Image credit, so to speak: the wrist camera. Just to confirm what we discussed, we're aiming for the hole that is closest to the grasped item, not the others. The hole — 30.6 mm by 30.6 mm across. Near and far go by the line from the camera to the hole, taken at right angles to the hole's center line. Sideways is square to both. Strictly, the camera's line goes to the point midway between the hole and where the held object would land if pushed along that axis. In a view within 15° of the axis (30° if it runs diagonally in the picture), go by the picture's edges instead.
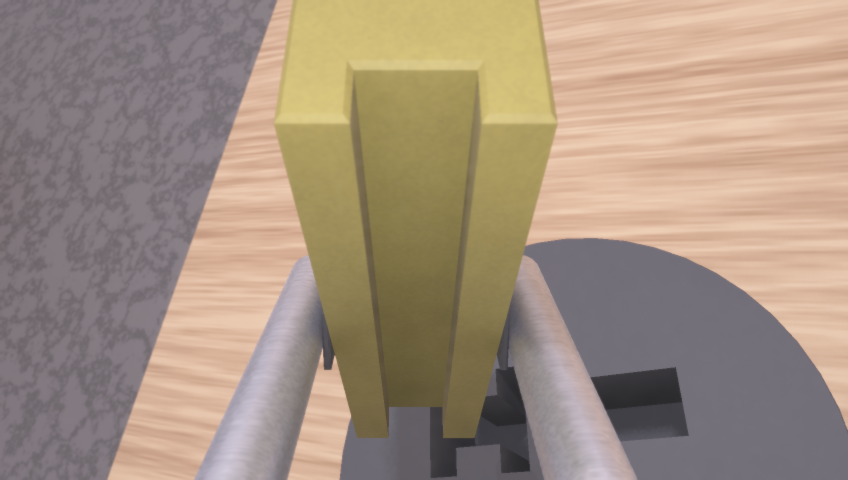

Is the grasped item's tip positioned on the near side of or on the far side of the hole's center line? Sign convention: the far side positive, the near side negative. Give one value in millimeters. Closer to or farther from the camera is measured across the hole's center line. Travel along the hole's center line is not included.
7.7

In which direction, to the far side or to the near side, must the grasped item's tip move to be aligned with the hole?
Near side

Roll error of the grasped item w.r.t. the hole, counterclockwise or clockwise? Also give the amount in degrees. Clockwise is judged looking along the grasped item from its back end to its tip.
1° counterclockwise

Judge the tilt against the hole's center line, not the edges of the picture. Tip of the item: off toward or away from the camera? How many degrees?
Away, 19°

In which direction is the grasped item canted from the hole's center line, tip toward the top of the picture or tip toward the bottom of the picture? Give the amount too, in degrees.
17° down

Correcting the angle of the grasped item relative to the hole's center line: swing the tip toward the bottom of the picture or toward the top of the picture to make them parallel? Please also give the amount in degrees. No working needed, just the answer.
17° up

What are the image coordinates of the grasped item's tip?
(415, 382)

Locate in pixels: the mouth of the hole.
(476, 421)

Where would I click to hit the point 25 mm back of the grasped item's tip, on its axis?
(415, 345)

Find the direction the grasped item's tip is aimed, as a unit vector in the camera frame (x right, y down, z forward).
[0.00, 0.54, 0.84]

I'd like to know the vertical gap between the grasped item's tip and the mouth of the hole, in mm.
30.1

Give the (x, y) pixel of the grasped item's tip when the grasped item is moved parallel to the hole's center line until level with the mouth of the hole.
(457, 407)

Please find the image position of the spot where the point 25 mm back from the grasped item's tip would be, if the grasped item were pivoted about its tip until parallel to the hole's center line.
(371, 355)

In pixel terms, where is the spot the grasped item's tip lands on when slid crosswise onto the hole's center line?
(436, 397)

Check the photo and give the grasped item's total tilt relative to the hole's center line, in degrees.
25
